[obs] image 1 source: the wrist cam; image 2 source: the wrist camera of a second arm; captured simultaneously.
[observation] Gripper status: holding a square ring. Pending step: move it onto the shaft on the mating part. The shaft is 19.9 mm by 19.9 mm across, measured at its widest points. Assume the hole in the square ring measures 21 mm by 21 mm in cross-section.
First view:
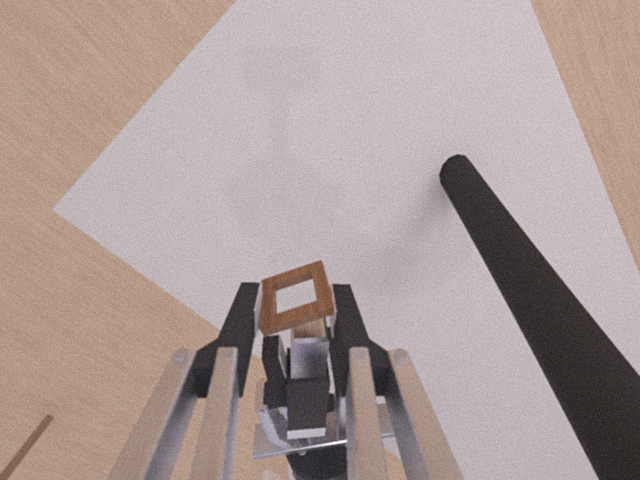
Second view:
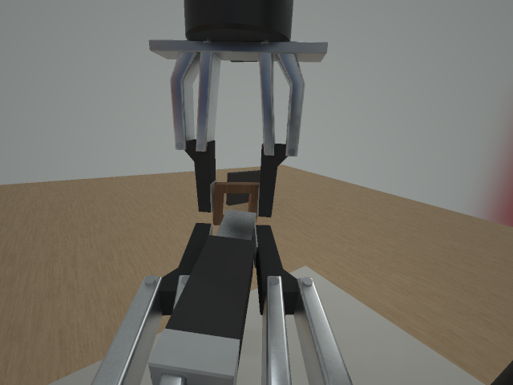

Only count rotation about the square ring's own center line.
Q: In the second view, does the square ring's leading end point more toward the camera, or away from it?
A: toward
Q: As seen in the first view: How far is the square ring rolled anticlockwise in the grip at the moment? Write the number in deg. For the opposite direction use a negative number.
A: +6
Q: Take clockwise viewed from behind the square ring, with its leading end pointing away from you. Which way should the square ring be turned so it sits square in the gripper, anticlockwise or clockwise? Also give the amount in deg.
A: clockwise, 6°
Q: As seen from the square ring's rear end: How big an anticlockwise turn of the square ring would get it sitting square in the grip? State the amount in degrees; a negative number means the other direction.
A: -6
